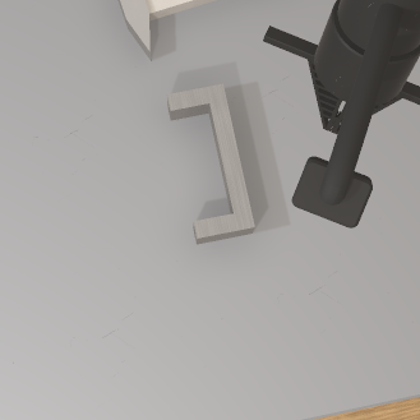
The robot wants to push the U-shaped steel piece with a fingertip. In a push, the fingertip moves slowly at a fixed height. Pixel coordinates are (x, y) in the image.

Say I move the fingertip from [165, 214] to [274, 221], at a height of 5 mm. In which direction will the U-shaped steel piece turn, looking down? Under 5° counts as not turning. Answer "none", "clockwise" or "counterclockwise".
counterclockwise
